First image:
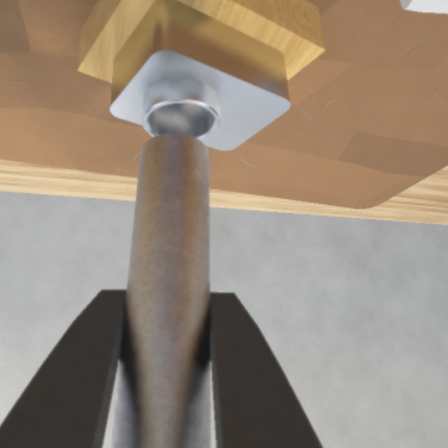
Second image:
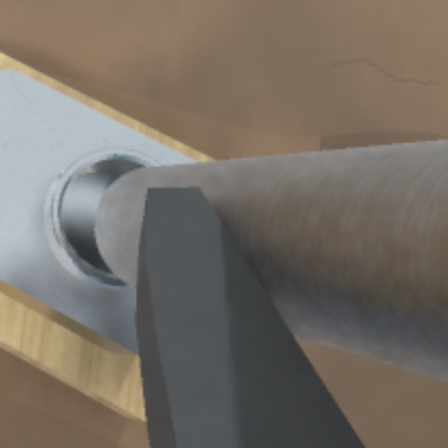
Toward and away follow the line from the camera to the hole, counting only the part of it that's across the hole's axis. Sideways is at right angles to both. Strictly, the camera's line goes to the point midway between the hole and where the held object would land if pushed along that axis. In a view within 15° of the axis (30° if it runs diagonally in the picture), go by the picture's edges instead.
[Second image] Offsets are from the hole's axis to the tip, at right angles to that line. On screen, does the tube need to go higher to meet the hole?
Yes
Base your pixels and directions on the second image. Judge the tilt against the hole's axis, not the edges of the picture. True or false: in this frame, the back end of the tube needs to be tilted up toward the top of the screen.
True
